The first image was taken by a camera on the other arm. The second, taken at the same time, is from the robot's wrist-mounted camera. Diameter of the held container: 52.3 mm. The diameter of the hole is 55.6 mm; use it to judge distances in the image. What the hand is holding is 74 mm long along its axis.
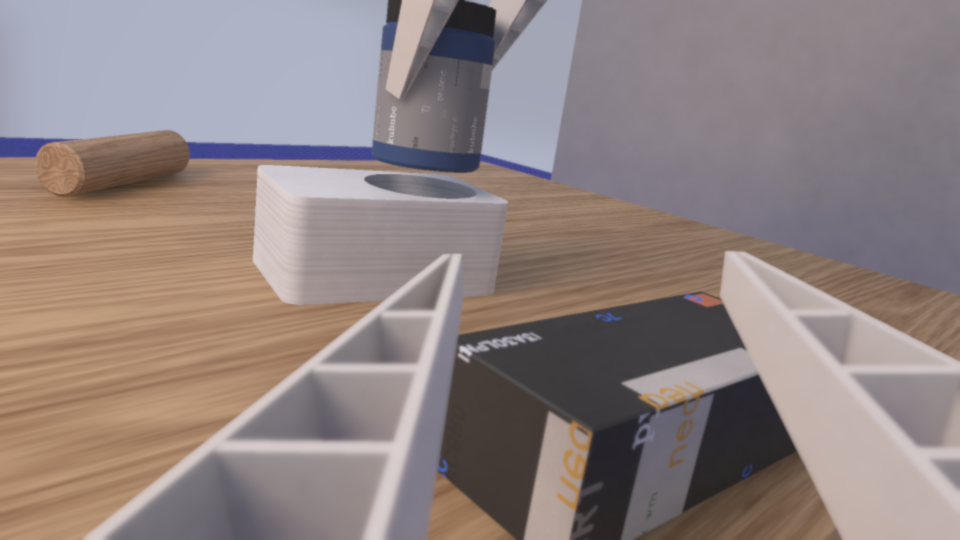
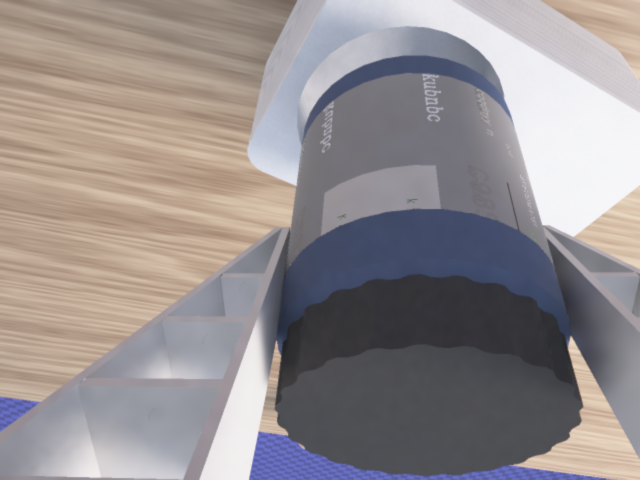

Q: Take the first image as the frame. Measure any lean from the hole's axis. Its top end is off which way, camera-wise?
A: Away from the camera.
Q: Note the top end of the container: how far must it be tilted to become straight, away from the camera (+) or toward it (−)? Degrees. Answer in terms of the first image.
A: -2°
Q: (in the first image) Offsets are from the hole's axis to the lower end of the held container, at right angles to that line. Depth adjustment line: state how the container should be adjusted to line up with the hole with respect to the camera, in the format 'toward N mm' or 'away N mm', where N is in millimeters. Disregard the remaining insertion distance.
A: away 1.6 mm
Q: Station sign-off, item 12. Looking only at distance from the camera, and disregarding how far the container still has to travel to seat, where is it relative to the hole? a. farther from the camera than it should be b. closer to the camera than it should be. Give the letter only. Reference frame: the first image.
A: b
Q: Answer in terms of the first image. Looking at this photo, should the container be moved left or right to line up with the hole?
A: It should be moved left.
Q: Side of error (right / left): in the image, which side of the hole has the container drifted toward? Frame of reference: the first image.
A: Right
